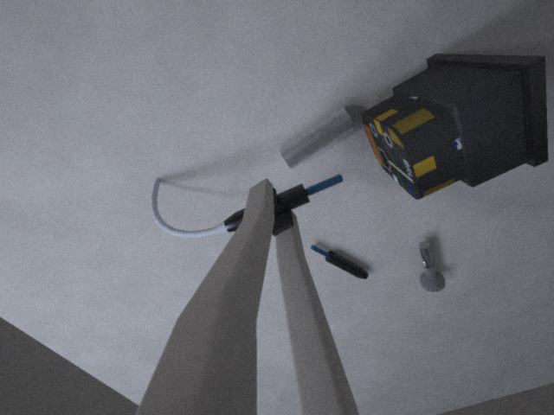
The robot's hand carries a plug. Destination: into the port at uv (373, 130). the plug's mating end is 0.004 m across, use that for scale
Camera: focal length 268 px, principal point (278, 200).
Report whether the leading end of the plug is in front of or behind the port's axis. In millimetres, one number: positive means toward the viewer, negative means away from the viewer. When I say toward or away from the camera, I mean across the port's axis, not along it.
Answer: 23.9
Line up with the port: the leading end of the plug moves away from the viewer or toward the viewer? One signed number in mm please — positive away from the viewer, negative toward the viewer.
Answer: 23.9
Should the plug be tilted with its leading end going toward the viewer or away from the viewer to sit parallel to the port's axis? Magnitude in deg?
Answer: 6° toward
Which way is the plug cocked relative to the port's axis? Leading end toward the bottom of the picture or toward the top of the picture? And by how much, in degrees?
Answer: 5° down
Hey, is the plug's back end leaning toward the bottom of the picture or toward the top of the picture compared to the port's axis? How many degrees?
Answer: 5° up
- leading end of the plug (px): (341, 177)
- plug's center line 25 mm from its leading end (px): (292, 198)
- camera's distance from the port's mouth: 15.6 cm
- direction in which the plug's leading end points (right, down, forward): [0.92, -0.39, -0.08]
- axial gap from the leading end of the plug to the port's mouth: 27.3 mm
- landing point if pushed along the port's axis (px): (397, 148)
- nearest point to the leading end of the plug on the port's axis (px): (327, 155)
